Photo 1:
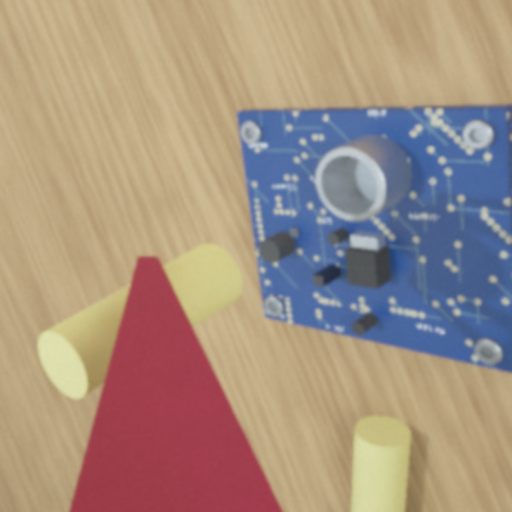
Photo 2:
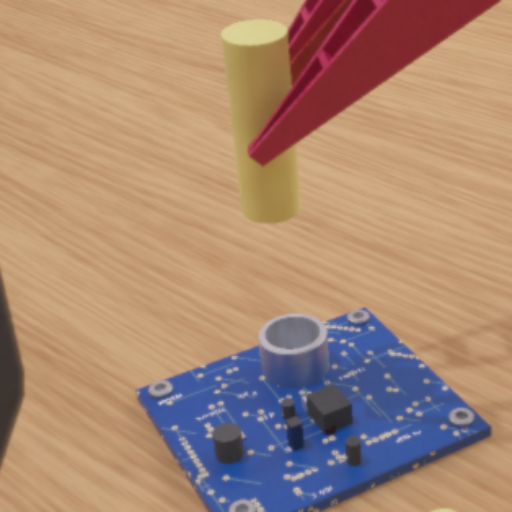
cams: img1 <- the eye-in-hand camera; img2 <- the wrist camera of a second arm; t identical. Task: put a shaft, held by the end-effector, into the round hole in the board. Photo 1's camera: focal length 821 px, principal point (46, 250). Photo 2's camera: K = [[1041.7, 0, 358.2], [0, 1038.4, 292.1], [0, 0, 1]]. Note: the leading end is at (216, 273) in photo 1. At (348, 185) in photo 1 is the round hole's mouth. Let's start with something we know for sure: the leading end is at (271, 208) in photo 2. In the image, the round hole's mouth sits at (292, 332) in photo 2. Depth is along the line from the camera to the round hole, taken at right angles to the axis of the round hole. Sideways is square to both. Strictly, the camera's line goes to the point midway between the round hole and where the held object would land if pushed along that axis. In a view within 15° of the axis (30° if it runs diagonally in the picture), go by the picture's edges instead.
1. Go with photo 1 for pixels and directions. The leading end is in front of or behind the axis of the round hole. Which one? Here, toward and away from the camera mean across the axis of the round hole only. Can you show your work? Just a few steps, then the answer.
Photo 1: leading end at (216, 273), round hole at (348, 185)
Photo 2: leading end at (271, 208), round hole at (292, 332)
Let g be the gap along the axis, d the offset away from photo 1's camera, and s the offset downward in photo 1
s ≈ 3.4 mm
In photo 1 it looks 32.5 mm out along the axis: 0.6 g + 0.8 d - 0.01 s = 32.5
In photo 2 it looks 30.4 mm out along the axis: 0.81 g - 0.46 d - 0.36 s = 30.4
Solving: g = 43.6 mm, d = 8.0 mm
=> Behind
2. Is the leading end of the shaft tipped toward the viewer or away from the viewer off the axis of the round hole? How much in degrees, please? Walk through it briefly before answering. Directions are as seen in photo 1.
If it were straight, the shaft would be seen about 47° from end-on
It's seen about 49° from end-on
Its rear end leans 49 - 47 = 2° away from the viewer, so its leading end points toward the viewer
=> 2° toward
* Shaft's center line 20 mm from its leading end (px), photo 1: (152, 311)
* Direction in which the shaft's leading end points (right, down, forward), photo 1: [0.77, -0.38, 0.52]
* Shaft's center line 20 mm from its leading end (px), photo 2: (264, 133)
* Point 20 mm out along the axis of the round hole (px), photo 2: (286, 270)
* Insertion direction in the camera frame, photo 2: [0.04, 0.83, 0.56]
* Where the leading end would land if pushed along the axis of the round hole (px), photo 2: (286, 351)
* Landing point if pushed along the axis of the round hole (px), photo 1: (331, 210)
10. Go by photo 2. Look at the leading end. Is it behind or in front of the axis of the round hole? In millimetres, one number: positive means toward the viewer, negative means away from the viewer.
8.3
